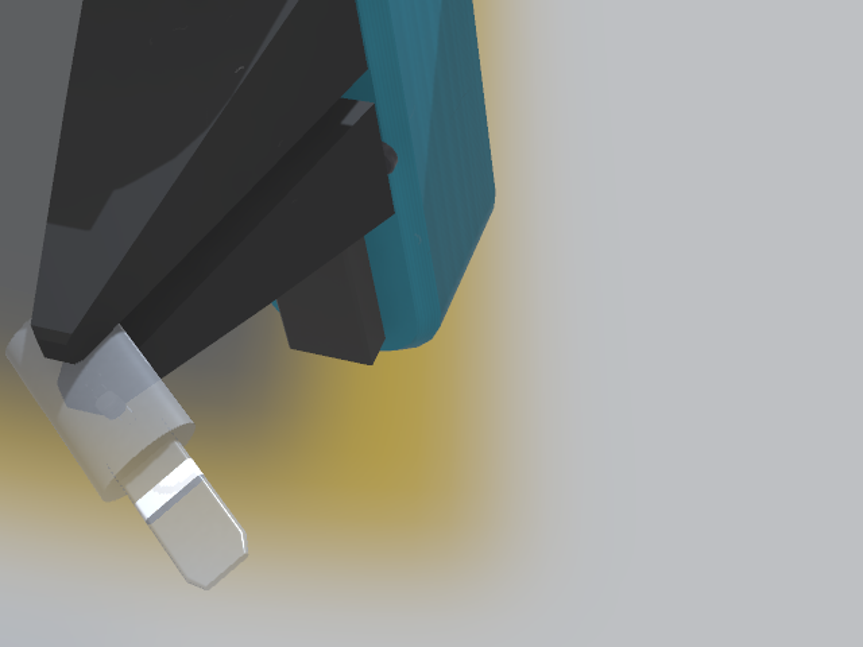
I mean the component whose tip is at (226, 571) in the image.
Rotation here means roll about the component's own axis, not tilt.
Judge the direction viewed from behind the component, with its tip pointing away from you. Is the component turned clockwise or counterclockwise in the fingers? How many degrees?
17 degrees clockwise
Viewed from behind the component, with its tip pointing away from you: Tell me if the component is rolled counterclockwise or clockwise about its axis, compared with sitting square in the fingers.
Clockwise
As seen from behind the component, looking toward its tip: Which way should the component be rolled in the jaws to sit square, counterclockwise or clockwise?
Counterclockwise
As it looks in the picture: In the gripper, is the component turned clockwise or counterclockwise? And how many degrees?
17 degrees counterclockwise
